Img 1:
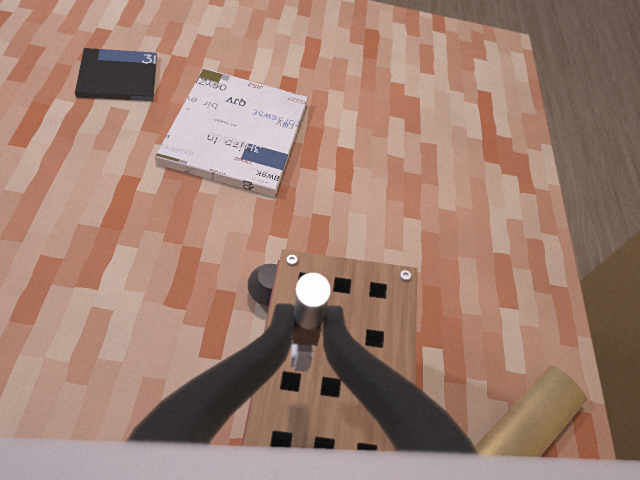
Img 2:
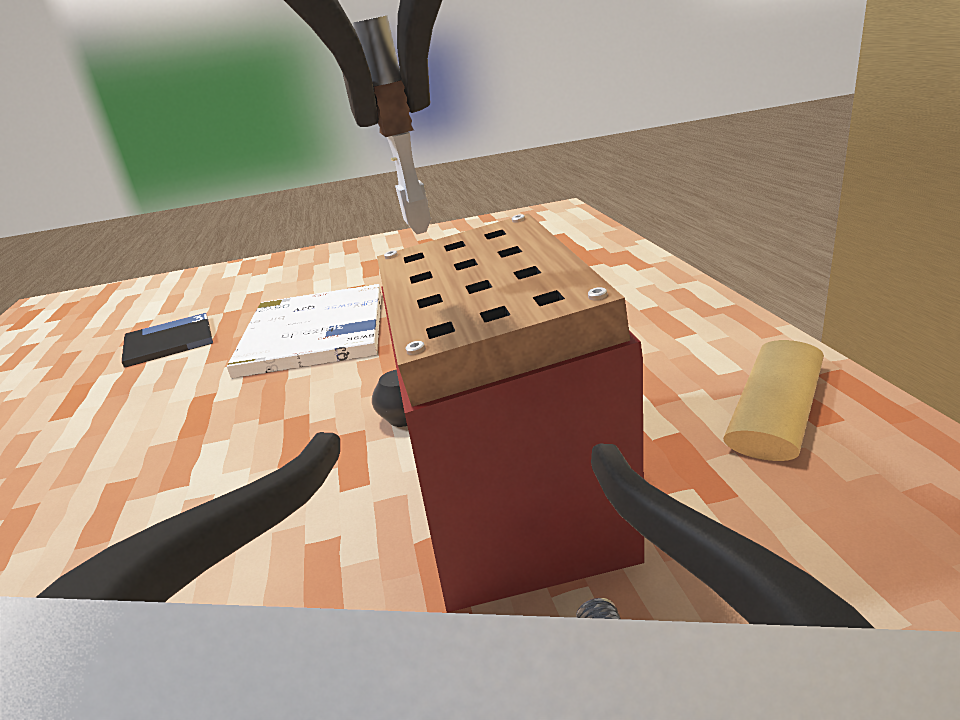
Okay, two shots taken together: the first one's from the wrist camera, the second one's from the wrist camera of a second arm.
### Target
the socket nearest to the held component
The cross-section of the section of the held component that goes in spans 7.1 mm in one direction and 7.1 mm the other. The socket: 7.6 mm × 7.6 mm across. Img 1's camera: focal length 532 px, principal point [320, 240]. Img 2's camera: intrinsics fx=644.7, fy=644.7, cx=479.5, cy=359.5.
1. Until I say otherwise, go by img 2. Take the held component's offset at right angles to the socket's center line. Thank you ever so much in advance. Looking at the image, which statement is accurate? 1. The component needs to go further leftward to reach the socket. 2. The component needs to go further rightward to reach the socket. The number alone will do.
1

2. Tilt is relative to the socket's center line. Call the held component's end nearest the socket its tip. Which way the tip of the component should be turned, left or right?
It should be turned to the right.

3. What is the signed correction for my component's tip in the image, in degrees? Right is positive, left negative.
2.1°
